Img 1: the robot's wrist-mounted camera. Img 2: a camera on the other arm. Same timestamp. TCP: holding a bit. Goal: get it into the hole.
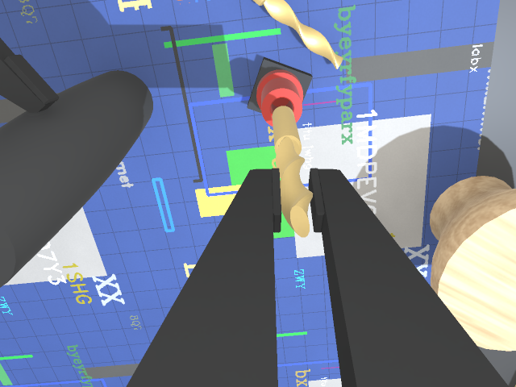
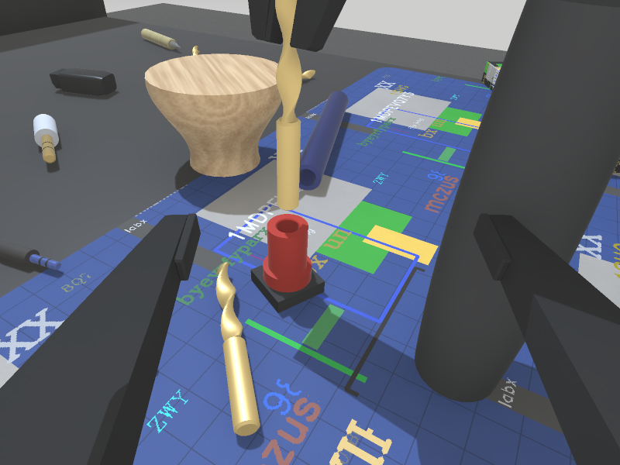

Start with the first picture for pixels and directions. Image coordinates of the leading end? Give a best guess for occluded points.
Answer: (283, 115)

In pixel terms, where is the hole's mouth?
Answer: (281, 108)

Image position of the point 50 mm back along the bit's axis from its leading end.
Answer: (292, 177)

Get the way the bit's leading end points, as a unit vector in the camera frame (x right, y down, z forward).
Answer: [0.00, -0.45, 0.89]

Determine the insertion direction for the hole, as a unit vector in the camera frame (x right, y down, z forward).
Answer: [0.00, -0.45, 0.89]

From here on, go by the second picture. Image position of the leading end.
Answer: (287, 205)

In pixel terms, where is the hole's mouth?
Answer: (287, 225)

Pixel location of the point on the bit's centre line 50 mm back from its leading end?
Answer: (289, 56)

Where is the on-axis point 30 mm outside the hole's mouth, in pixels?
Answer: (288, 150)

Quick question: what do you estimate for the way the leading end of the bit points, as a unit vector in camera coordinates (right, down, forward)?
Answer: [-0.03, 0.80, 0.60]

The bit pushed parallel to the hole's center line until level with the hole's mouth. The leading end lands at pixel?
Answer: (287, 225)

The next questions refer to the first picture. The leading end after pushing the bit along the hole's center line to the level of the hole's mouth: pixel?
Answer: (281, 109)

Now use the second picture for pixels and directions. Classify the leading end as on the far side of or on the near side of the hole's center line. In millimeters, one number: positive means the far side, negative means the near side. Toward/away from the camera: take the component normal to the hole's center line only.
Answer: 0.1

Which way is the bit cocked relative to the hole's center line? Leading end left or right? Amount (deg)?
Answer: 0°
